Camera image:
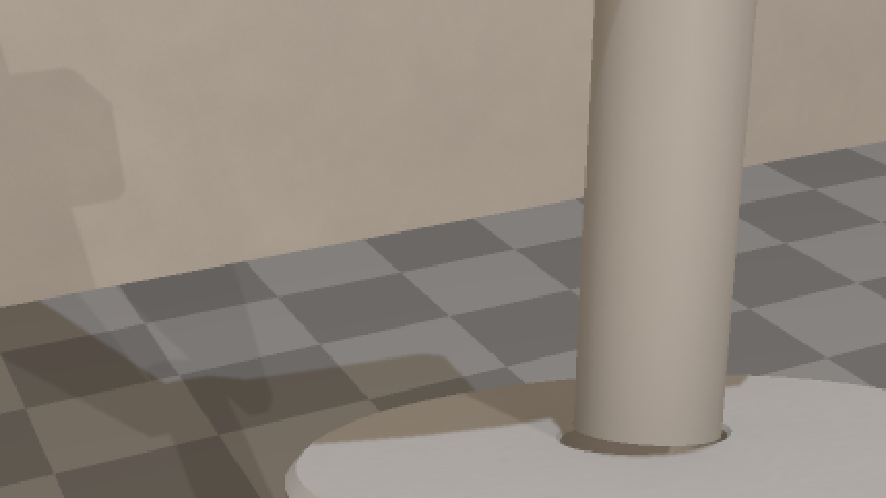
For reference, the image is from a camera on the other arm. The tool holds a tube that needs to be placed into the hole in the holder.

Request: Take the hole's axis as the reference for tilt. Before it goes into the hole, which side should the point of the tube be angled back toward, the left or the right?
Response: It should be angled back toward the right.

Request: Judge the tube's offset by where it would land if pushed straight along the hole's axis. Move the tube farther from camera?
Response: Yes

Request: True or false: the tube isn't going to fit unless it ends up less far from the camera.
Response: False
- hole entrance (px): (643, 433)
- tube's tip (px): (647, 430)
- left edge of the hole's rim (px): (559, 435)

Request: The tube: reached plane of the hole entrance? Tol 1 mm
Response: yes
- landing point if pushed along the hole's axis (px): (647, 439)
